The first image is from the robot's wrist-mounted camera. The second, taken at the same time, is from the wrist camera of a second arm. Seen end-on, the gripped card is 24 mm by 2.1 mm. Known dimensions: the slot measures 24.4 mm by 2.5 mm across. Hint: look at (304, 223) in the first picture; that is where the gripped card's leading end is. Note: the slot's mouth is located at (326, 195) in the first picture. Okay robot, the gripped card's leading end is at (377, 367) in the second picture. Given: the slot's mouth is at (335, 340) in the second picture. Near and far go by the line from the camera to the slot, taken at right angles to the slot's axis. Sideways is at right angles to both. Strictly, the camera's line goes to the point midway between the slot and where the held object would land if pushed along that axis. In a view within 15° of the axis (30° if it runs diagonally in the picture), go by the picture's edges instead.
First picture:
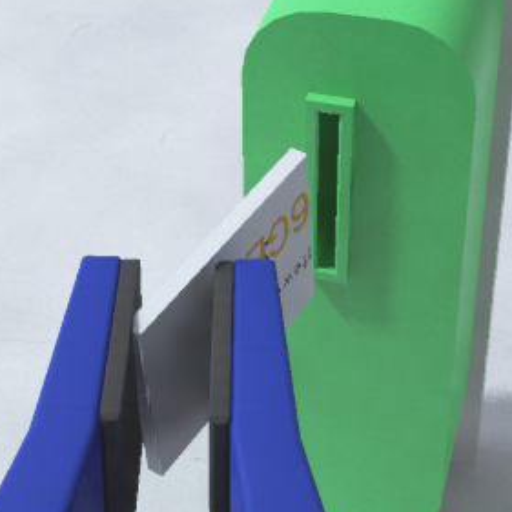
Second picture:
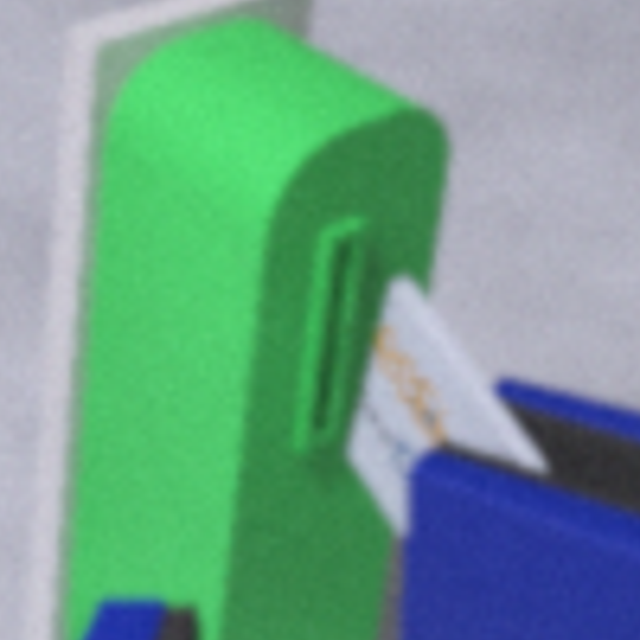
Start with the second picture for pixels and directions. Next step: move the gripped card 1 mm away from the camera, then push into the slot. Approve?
Not yet. Swing the gripped card's tail end 17° up in the image and 10° away from the camera, pivoting on its leading end. Then make that move, and guide it straight in.
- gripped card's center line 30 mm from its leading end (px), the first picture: (154, 393)
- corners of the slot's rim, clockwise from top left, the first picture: (318, 113), (339, 116), (334, 272), (315, 268)
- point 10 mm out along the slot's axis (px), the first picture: (307, 245)
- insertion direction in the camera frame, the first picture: [0.34, -0.51, 0.79]
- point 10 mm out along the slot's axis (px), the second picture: (401, 383)
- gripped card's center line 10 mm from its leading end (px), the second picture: (419, 428)
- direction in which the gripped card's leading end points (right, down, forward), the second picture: [-0.44, -0.59, 0.68]
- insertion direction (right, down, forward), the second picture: [-0.72, -0.42, 0.56]
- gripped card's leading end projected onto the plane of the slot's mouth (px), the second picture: (329, 336)
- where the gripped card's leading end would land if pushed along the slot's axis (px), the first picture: (318, 187)

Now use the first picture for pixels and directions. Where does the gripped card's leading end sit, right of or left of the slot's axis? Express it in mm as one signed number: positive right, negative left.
-1

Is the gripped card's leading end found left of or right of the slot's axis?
left
